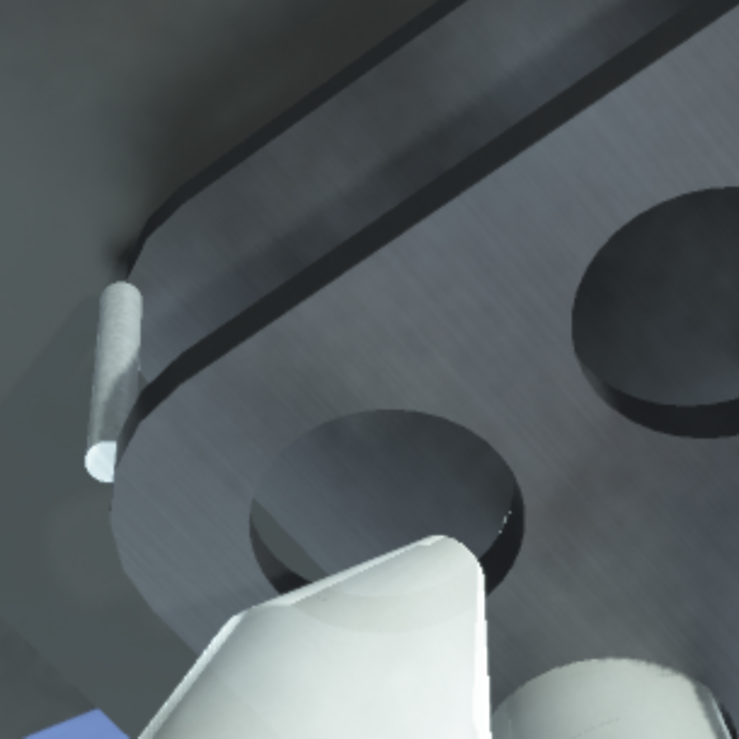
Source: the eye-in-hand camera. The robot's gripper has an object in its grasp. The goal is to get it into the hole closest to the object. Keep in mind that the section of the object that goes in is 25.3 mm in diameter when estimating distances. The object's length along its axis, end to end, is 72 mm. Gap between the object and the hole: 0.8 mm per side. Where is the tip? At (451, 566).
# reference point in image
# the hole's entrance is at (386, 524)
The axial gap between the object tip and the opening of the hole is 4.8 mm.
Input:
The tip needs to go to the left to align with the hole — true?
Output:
Yes
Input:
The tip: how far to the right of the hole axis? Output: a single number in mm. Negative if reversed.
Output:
5.2
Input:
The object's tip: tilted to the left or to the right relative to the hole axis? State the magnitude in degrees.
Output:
32° right
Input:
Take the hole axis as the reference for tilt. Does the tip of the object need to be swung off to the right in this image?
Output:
No.
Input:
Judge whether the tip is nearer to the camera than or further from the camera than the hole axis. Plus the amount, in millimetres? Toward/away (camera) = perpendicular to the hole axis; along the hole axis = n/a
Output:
1.3 mm further
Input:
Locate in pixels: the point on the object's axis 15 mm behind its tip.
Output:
(383, 680)
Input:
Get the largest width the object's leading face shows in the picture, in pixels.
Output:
75
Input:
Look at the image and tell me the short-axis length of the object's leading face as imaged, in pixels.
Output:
47
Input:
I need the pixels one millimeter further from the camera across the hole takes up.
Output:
8.4
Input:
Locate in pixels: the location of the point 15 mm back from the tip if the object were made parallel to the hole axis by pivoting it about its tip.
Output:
(487, 709)
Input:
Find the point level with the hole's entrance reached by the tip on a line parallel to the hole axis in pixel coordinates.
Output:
(441, 526)
